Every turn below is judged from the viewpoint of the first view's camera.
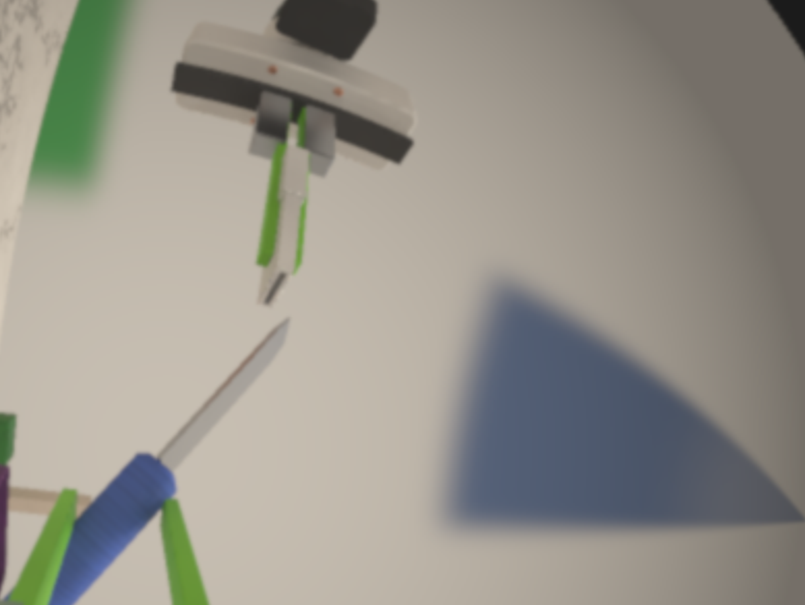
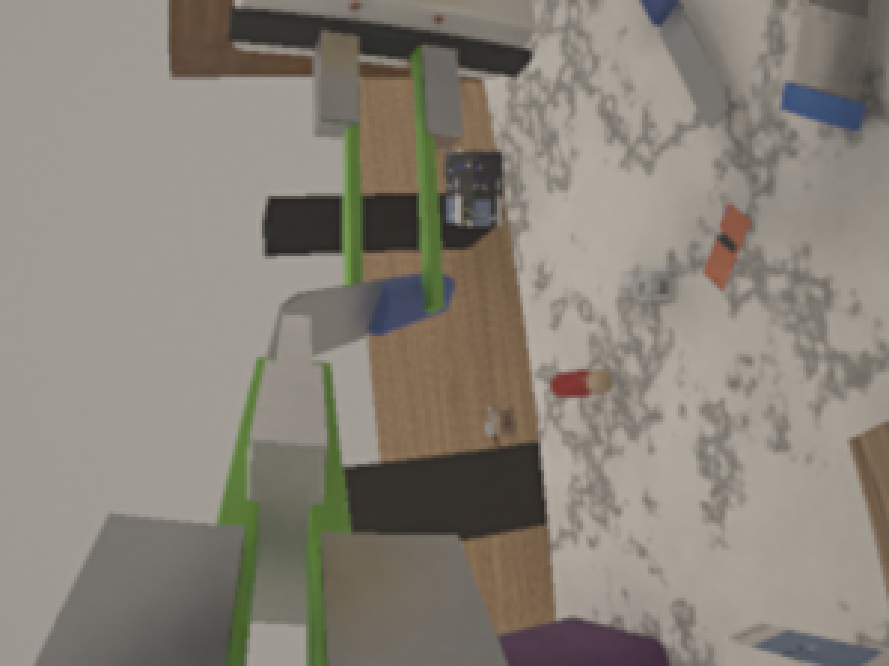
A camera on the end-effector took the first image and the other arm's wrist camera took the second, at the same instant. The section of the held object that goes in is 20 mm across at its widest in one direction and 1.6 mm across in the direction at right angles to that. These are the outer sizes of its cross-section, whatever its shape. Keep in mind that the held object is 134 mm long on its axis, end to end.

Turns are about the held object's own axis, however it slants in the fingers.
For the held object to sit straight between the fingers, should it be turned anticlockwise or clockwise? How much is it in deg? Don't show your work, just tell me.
Clockwise, 15 deg
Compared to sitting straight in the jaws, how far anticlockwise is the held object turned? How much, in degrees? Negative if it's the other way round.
15
